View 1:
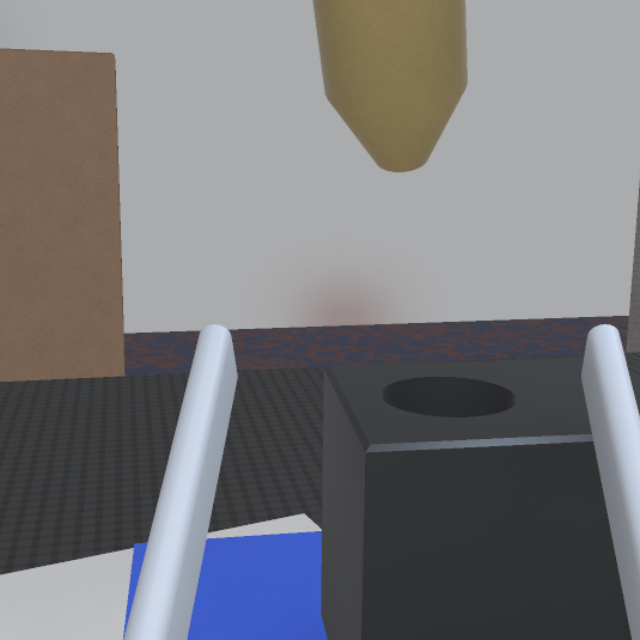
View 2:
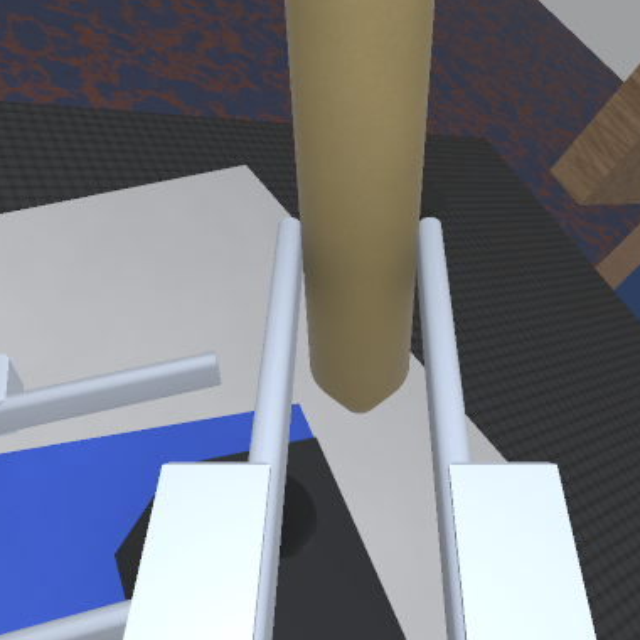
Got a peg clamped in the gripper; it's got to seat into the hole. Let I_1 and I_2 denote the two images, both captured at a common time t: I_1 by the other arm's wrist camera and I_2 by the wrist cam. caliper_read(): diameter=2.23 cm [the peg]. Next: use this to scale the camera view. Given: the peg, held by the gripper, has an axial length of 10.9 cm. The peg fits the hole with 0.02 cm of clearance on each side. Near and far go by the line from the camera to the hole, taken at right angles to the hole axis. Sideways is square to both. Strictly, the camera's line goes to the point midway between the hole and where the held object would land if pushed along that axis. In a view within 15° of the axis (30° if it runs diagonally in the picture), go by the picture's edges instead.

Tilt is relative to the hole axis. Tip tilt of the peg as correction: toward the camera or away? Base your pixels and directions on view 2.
As correction, the tip should be tilted 18° toward the camera.
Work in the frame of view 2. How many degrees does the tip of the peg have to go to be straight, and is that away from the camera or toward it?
18°, toward the camera
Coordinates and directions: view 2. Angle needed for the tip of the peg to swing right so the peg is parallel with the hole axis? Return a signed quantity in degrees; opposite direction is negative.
-22
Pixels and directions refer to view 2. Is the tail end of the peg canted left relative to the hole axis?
yes
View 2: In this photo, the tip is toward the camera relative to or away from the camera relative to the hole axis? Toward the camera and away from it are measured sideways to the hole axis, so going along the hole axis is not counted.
away
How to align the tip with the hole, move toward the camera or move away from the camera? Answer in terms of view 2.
toward
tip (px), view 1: [401, 157]
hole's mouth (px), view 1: [448, 395]
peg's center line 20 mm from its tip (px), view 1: [392, 43]
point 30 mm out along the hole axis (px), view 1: [455, 215]
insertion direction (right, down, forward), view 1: [-0.03, 0.98, 0.21]
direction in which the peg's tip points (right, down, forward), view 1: [0.06, 0.77, 0.64]
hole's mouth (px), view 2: [276, 512]
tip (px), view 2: [359, 397]
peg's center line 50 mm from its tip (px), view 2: [359, 242]
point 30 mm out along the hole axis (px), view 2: [330, 450]
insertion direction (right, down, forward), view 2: [-0.47, 0.70, 0.54]
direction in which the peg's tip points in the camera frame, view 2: [0.00, 0.76, 0.64]
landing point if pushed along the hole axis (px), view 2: [290, 479]
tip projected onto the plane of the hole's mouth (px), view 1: [395, 384]
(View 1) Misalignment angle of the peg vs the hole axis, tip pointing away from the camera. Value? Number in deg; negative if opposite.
28
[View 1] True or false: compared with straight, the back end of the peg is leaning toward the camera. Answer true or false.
true
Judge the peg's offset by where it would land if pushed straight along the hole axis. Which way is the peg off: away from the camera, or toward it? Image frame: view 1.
away
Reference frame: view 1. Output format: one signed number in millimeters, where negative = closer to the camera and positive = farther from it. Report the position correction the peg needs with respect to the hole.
-5.6
